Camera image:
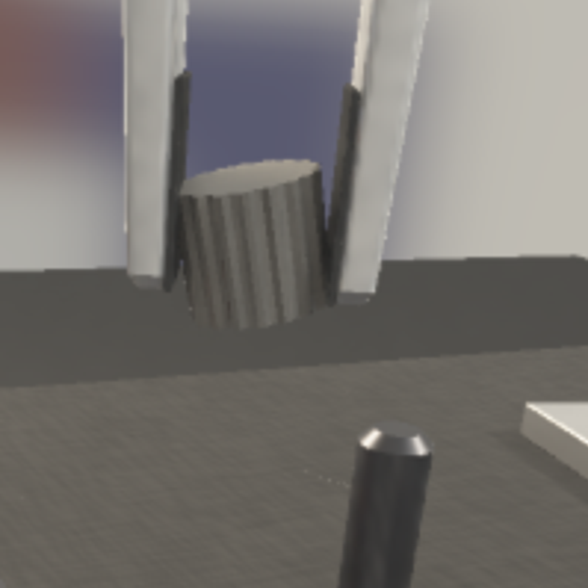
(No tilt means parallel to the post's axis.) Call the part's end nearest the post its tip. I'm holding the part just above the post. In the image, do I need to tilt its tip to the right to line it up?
No
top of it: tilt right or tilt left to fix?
right
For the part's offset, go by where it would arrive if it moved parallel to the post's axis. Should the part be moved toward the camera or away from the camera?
away from the camera
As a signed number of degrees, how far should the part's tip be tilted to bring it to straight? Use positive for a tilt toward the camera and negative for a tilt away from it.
+4.8°
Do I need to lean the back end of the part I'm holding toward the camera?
No.
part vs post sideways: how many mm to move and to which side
16.7 mm, right
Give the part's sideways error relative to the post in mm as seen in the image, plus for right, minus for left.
-16.7 mm
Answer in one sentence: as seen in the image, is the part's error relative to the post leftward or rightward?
Its error is leftward.
